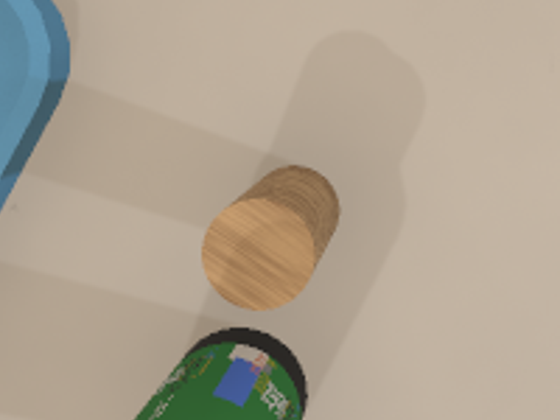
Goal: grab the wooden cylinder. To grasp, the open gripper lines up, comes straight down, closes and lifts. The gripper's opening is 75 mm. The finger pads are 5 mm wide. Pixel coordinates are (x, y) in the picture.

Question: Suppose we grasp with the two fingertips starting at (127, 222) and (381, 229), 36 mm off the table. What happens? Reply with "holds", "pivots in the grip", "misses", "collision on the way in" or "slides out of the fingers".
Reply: holds
